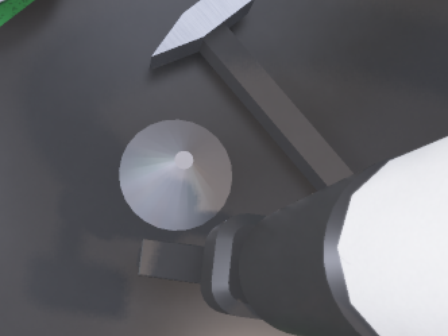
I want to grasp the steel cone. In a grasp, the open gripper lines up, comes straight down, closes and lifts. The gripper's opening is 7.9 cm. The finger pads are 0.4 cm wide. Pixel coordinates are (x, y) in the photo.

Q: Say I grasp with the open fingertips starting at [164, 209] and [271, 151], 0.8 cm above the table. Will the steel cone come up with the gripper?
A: No
